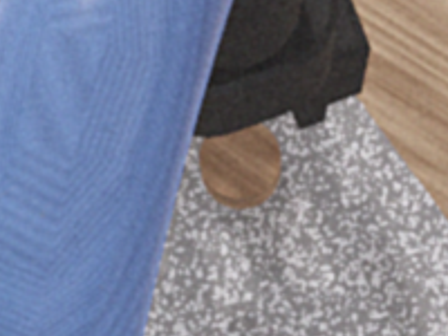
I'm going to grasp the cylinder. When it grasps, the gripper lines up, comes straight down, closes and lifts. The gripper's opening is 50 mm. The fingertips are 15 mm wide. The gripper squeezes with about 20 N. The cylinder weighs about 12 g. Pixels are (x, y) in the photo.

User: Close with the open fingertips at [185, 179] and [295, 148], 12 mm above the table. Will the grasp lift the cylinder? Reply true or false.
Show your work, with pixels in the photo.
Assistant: Way in: clear.
The fingers overlap it by 8 mm from their tips.
Width at the pads: 34 mm
Once gripped, the pads press on it head-on.
Weight: about 12 g
Center of mass: [240, 164], 1 mm horizontally from the middle of where it's gripped
The pads can hold that.
Answer: true
